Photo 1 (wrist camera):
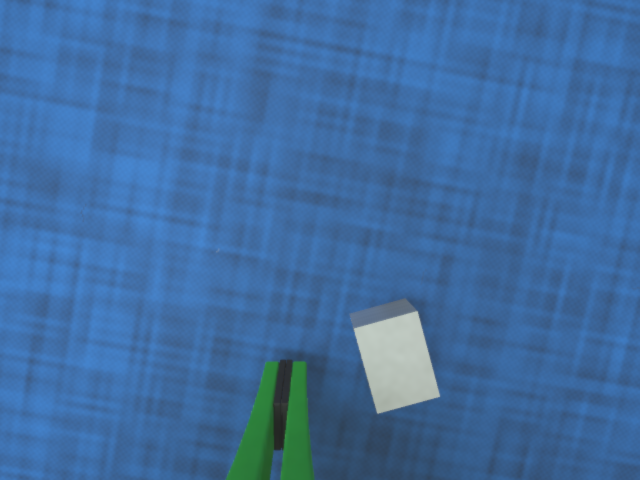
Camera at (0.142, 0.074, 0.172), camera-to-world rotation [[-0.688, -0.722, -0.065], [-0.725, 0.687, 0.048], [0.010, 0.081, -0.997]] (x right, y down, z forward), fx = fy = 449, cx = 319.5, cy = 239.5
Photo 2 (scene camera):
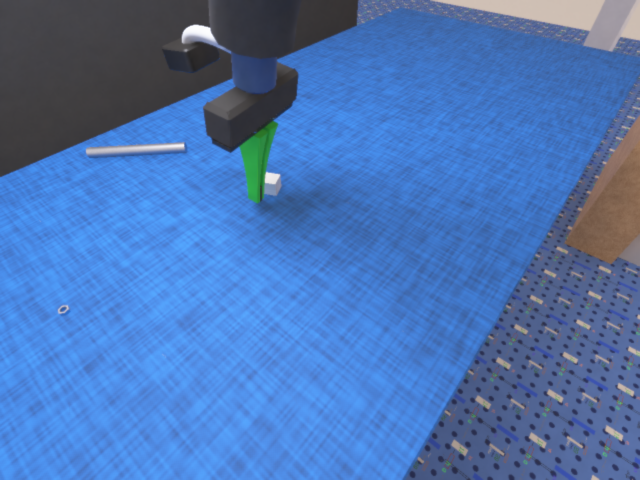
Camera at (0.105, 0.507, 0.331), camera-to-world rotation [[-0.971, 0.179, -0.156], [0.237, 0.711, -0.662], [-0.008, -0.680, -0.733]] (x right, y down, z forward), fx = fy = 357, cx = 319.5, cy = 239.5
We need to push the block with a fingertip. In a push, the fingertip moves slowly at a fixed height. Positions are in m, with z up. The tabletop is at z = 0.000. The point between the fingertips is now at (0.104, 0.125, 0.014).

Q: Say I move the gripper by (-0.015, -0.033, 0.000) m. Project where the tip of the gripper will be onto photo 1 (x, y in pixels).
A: (381, 345)

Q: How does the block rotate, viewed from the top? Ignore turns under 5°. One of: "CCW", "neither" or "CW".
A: CW

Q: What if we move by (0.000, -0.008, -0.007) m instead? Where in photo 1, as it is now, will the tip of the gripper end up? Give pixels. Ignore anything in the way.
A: (303, 358)
